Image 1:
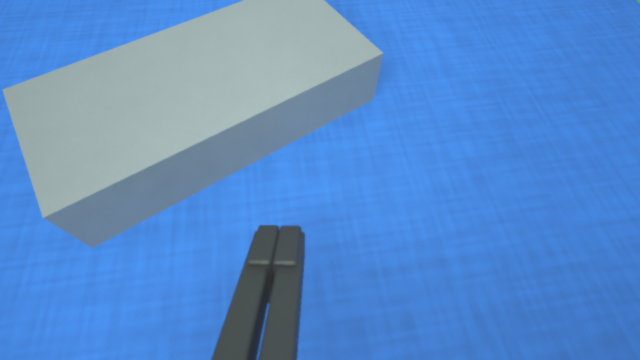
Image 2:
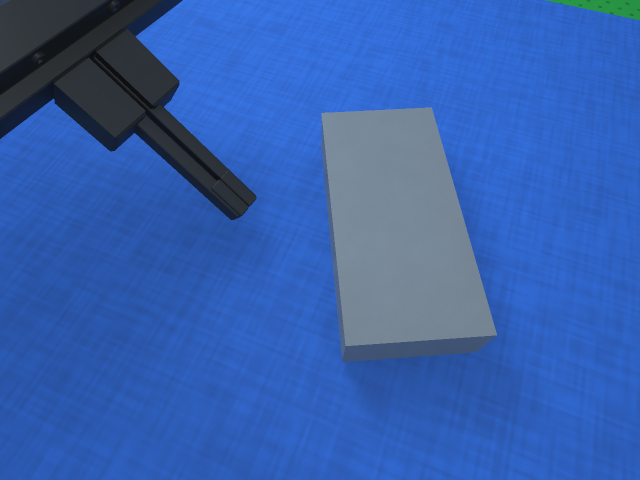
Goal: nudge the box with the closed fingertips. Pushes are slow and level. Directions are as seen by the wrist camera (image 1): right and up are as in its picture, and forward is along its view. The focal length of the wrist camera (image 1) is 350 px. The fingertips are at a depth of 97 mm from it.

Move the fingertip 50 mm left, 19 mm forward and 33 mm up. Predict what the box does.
It slides, and turns clockwise by about 25° (seen from above).
